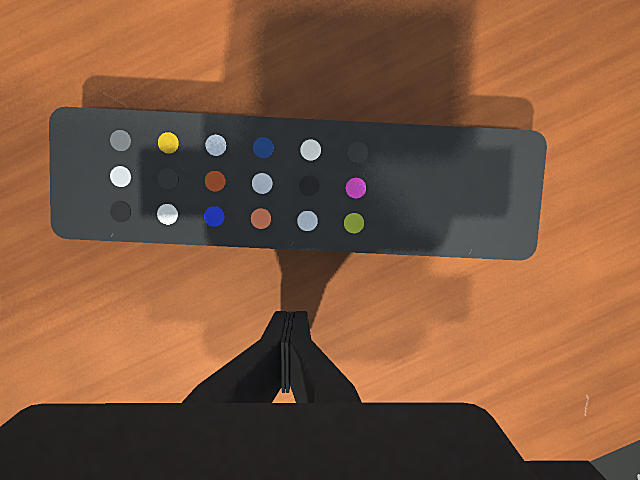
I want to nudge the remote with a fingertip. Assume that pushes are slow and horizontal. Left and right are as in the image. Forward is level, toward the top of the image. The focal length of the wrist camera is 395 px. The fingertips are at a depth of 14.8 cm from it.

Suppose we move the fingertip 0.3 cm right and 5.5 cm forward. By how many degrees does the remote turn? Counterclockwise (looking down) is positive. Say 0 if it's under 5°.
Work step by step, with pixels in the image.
The push goes from (291, 332) to (298, 184).
In the image, it goes mostly up.
The center of mass is at (298, 186).
The push's line passes through the center of mass.
Pushing up, through the center of mass, slides it with almost no turn.
Answer: 0
